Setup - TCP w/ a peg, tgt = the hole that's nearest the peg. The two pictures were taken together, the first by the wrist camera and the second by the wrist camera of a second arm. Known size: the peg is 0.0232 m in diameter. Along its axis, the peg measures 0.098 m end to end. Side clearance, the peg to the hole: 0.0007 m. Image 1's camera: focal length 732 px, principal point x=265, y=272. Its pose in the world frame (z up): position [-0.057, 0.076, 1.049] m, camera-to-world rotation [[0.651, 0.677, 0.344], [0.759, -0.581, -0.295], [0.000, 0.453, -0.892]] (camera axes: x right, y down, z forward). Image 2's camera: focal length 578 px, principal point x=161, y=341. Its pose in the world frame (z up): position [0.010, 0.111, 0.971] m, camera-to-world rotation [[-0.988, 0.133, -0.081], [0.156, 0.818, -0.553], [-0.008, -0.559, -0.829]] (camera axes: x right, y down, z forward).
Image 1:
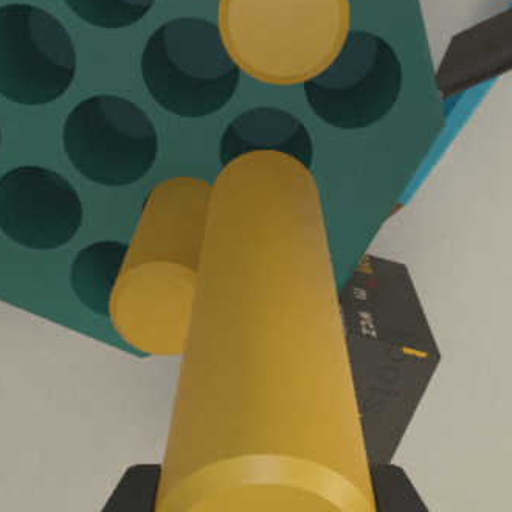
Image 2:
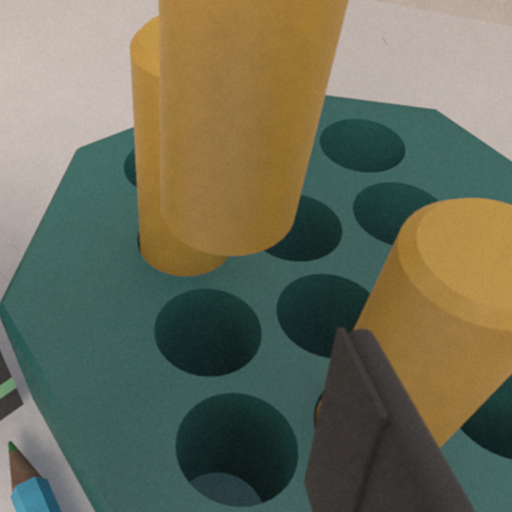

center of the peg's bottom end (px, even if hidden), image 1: x=265, y=198
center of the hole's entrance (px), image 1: x=265, y=153
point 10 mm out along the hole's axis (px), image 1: x=265, y=165
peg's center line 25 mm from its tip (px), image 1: x=265, y=247
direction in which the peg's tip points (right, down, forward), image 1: [0.00, -0.45, 0.89]
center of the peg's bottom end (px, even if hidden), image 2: x=226, y=213
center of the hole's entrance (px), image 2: x=207, y=330
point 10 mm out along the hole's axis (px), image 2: x=210, y=303
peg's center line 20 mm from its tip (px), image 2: x=238, y=113
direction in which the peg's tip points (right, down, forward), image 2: [0.01, 0.56, 0.83]
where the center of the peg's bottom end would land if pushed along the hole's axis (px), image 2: x=212, y=332
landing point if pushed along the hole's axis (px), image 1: x=265, y=148
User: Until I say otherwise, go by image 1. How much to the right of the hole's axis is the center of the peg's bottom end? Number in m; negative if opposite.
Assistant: -0.0002
